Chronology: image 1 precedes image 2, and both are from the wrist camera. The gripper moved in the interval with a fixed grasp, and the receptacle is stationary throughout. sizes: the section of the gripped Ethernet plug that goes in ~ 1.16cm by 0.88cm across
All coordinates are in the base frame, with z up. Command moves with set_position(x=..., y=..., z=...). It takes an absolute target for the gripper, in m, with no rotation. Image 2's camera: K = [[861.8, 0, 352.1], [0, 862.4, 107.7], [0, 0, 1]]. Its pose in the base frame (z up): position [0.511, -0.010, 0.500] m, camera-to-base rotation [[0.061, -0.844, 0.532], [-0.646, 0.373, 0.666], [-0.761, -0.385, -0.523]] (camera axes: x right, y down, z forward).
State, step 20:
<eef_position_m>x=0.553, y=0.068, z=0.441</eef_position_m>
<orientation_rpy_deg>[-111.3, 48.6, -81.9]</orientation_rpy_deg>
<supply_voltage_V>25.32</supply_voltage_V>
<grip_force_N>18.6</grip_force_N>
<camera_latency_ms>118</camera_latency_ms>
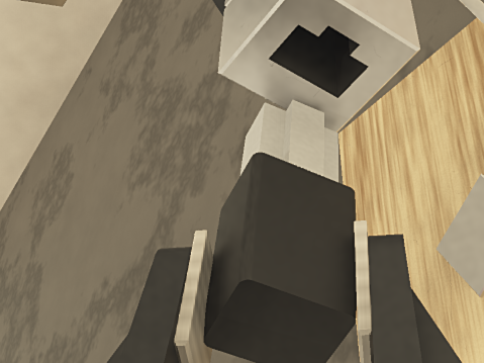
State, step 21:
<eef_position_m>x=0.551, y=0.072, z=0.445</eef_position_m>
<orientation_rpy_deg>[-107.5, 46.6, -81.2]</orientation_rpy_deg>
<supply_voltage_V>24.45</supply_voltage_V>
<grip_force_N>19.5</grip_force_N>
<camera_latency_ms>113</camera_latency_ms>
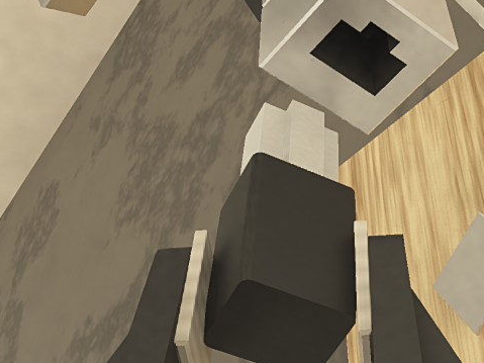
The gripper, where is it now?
x=0.551, y=0.072, z=0.445
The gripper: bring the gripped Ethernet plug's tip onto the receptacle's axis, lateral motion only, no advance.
set_position(x=0.556, y=0.058, z=0.445)
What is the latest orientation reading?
[-107.5, 46.6, -81.2]
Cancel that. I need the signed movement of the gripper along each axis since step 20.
x=-0.002, y=0.004, z=0.004
